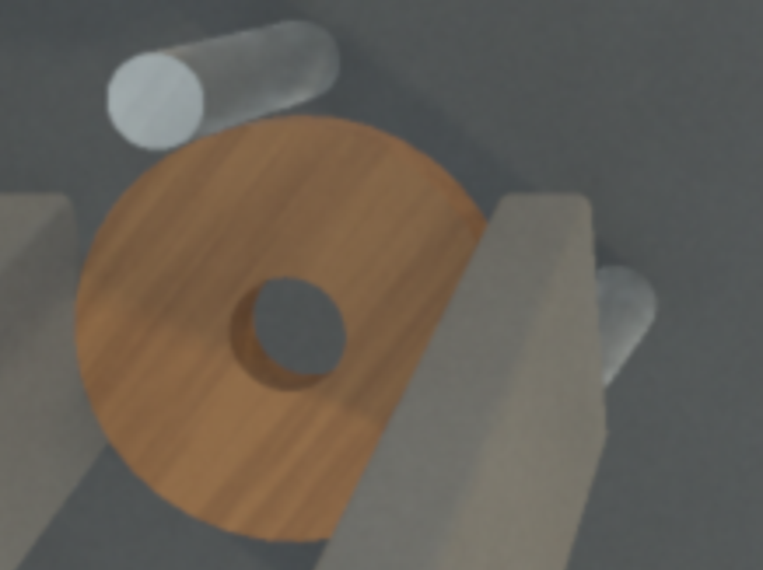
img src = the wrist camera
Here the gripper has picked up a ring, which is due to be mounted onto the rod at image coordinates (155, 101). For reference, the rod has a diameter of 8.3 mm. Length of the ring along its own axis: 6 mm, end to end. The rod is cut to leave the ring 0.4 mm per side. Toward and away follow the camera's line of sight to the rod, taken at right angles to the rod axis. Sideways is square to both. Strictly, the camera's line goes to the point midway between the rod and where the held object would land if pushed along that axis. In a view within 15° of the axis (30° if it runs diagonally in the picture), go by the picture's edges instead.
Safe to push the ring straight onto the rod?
No. Shift the ring 21.7 mm up in the image and 8.4 mm away from the camera. Then guide it straight on.
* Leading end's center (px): [309, 319]
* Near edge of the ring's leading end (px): [494, 235]
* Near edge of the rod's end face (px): [198, 81]
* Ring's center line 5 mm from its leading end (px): [290, 332]
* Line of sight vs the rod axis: 21 degrees
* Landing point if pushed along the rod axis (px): [355, 288]
